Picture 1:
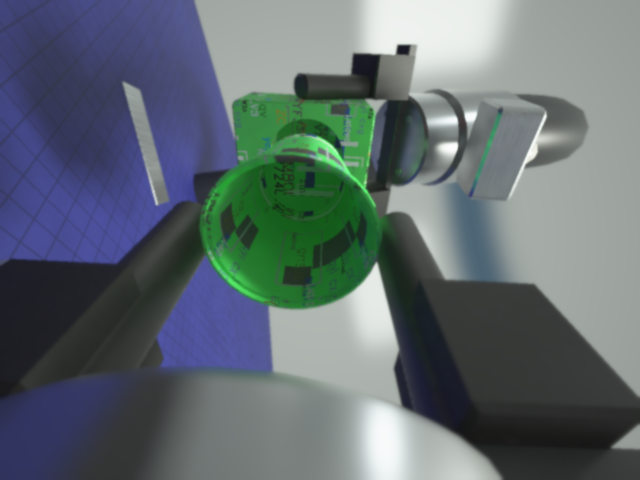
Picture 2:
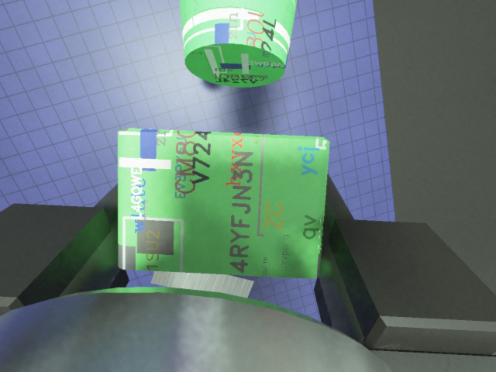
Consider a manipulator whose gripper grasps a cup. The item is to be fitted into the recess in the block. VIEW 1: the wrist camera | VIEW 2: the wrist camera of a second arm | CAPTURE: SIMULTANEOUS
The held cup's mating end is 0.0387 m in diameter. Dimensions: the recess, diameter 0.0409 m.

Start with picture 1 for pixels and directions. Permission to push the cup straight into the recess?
Yes. It's lined up and straight, so guide it straight in.
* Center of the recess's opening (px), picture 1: [306, 157]
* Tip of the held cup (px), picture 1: [303, 175]
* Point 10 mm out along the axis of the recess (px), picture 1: [305, 162]
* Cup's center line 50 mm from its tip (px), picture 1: [294, 227]
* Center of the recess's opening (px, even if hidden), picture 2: [233, 145]
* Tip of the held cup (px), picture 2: [235, 69]
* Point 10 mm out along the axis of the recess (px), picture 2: [234, 120]
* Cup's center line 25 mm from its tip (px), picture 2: [238, 2]
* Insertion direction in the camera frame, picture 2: [-0.05, 1.00, 0.08]
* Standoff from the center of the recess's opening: 29.3 mm
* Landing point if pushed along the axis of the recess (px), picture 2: [232, 145]
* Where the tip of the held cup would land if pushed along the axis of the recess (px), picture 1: [306, 157]
